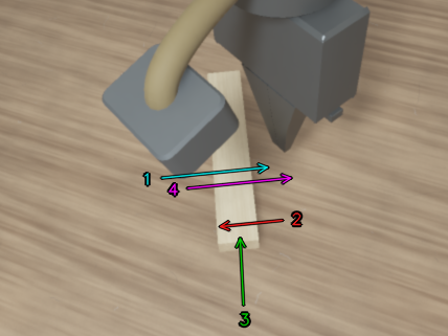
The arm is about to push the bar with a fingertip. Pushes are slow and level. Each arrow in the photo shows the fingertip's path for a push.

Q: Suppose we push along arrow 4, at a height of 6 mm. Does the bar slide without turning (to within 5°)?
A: No
